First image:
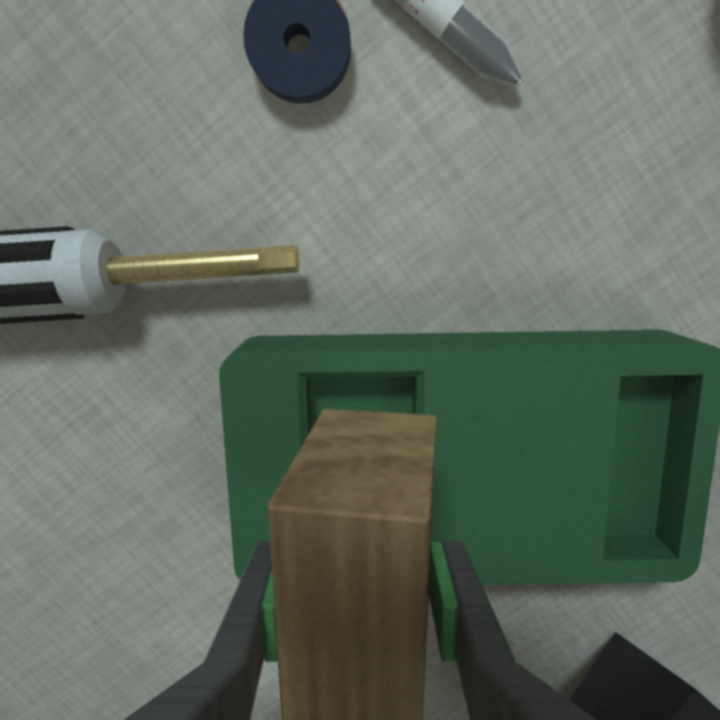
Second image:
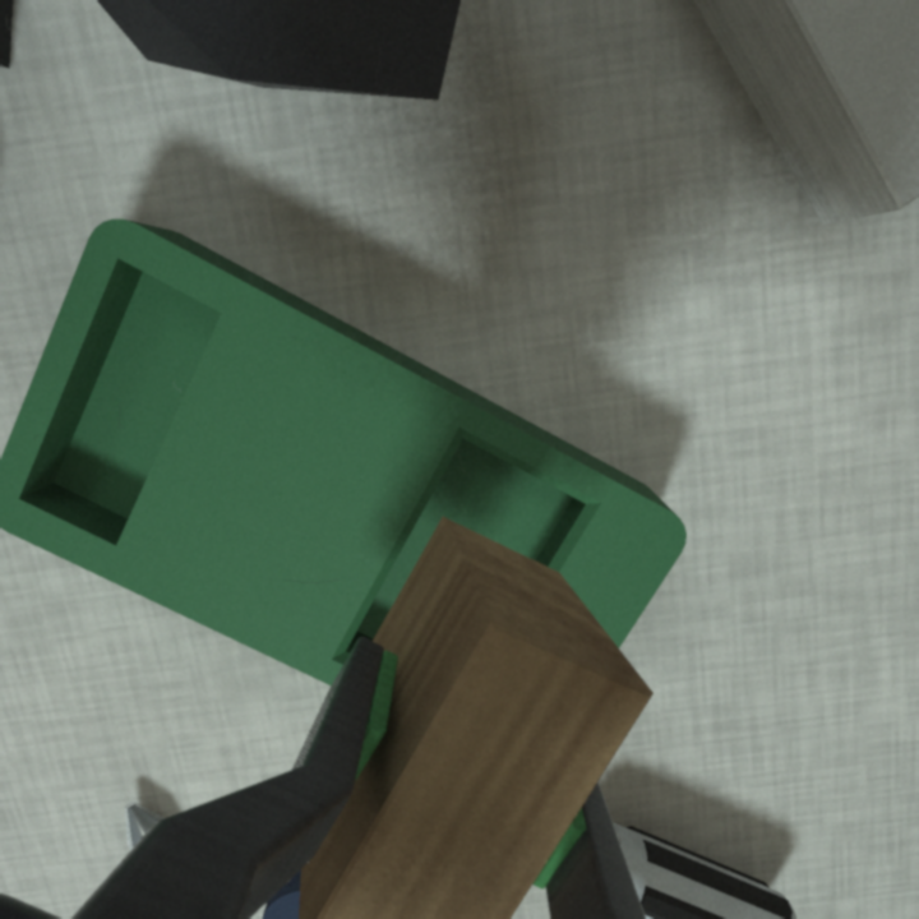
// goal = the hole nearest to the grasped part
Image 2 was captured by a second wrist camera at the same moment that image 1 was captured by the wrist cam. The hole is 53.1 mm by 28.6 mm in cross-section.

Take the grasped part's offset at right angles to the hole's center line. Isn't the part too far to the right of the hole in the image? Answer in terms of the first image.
Yes
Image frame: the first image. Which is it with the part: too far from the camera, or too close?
Too close to the camera, 4 mm.
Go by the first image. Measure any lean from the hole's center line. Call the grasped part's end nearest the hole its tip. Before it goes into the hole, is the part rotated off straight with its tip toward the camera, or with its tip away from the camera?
It's rotated with its tip toward the camera.
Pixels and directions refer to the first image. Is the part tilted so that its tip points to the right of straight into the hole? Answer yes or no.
yes
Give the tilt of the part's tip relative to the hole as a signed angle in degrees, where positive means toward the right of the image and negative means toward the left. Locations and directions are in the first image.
+9°
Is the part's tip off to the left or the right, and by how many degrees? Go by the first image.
The right, 9°
